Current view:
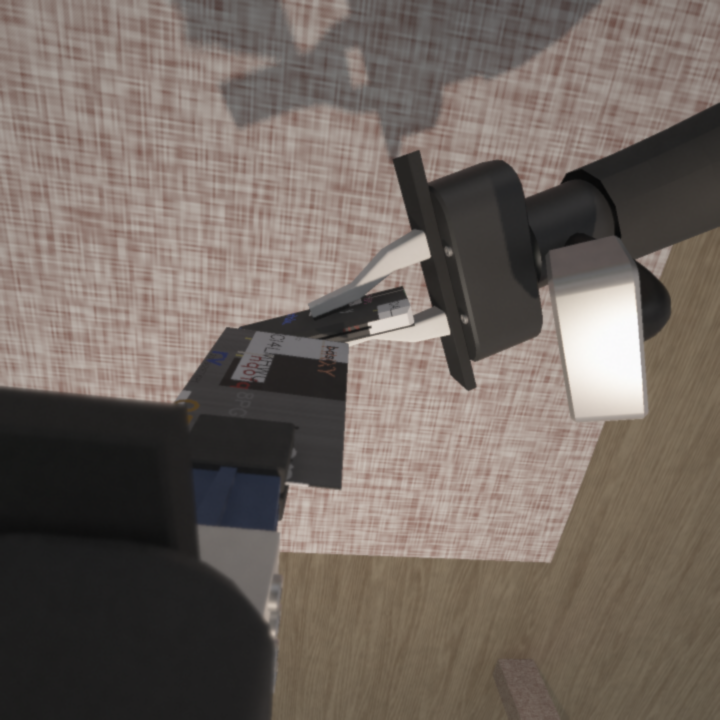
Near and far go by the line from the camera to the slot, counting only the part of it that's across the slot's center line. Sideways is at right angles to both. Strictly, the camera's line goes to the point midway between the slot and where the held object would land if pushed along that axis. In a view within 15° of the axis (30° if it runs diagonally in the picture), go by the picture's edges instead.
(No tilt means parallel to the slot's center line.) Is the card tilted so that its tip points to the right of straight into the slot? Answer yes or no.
no

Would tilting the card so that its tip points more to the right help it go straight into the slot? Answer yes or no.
yes

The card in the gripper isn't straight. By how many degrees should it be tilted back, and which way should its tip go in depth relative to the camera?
4°, tip away from the camera

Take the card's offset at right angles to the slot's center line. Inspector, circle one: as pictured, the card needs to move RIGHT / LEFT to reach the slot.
Right

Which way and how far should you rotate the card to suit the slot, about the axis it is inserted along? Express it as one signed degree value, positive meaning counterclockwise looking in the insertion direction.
+23°

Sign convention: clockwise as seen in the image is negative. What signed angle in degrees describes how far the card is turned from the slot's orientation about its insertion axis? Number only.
-23

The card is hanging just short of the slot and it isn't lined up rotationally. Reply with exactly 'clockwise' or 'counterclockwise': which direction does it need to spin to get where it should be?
counterclockwise
